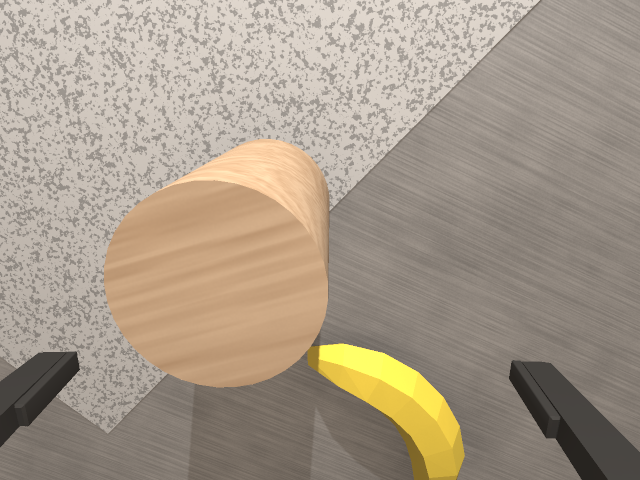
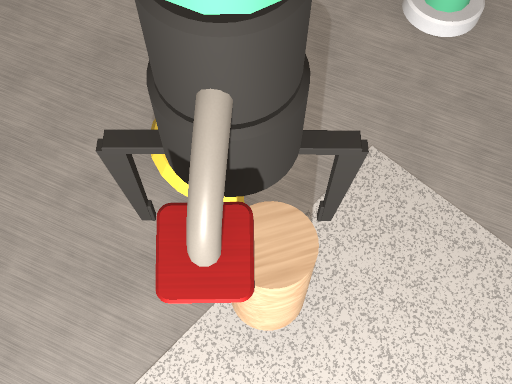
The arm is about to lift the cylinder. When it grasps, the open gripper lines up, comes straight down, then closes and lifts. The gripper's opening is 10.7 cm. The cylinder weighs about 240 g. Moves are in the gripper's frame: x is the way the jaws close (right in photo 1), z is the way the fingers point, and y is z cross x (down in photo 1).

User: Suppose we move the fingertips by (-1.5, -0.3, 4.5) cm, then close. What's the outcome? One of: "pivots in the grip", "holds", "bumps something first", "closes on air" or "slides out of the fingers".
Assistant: holds
